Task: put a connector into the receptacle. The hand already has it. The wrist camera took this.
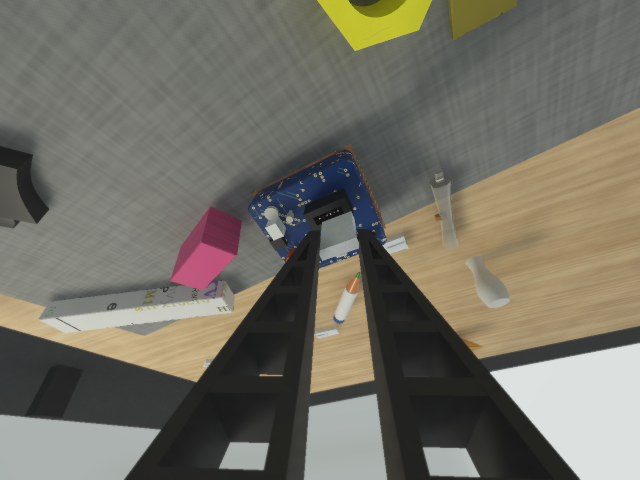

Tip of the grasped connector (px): (338, 220)
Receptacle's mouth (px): (328, 216)
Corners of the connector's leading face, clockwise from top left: (322, 222), (351, 210), (354, 218), (325, 229)
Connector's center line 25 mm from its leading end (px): (338, 247)
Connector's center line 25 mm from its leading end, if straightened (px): (338, 250)
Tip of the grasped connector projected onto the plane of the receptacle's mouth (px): (338, 216)

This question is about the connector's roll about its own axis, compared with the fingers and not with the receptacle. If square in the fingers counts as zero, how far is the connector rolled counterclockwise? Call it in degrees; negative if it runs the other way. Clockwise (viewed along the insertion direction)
21

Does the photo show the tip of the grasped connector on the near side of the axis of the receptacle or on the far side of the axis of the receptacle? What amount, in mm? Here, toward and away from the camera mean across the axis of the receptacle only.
0 mm

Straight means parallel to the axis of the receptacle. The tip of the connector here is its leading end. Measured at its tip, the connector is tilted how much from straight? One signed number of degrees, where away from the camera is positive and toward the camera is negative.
+3°

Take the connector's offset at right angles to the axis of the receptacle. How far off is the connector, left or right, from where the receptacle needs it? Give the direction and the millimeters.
5 mm right

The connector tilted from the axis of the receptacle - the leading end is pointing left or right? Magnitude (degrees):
0°
